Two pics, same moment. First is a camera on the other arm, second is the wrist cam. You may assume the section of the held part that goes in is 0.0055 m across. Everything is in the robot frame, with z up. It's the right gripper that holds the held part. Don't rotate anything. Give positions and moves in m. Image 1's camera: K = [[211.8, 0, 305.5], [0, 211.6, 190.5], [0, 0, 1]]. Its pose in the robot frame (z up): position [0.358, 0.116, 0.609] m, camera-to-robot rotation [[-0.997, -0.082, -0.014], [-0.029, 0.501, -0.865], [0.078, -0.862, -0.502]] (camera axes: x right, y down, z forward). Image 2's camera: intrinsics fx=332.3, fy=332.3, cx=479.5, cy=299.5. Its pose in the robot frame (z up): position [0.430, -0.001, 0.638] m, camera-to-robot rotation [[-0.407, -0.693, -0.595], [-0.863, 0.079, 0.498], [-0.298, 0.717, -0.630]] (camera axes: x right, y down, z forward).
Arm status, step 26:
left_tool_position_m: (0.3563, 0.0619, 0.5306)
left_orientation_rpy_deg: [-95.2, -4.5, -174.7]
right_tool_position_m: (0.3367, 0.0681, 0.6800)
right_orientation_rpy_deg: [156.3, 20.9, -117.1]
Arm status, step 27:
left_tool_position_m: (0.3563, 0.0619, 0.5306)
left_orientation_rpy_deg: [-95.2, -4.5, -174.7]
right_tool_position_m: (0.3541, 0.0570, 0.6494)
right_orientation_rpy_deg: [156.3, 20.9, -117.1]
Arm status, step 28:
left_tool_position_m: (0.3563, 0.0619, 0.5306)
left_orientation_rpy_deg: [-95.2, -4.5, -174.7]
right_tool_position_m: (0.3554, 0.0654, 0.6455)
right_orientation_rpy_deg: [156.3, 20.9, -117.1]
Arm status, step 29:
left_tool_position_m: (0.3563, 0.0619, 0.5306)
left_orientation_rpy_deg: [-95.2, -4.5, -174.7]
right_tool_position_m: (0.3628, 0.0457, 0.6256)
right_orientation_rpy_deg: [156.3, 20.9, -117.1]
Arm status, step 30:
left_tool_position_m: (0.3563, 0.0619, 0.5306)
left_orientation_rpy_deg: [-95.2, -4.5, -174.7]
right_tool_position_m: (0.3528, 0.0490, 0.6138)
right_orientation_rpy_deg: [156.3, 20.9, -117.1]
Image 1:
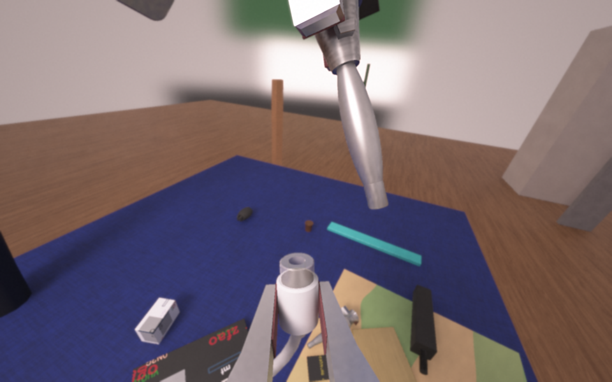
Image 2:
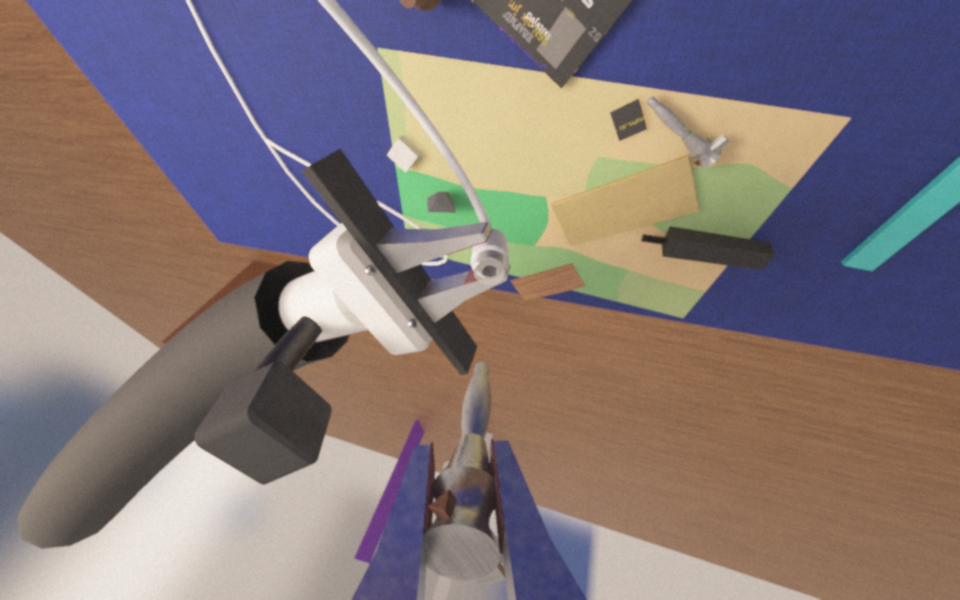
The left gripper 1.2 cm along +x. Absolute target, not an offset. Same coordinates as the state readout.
(0.3683, 0.0619, 0.5306)
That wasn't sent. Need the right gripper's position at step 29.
(0.3628, 0.0457, 0.6256)
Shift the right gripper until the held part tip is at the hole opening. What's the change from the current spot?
(0.0224, -0.0039, -0.0296)
